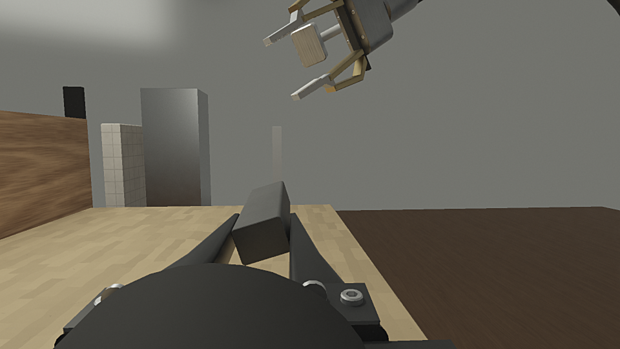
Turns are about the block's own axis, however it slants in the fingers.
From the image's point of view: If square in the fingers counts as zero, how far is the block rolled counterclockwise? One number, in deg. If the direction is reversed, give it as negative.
+17
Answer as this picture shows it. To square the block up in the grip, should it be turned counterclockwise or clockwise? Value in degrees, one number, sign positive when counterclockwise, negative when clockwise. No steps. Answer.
-17
